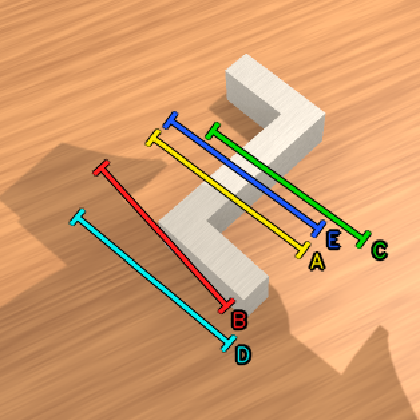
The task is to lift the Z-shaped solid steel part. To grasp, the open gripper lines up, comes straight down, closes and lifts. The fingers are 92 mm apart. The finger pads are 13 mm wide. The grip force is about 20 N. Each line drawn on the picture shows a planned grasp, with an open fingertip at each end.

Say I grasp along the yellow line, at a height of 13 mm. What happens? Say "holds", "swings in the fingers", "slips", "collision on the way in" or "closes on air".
holds
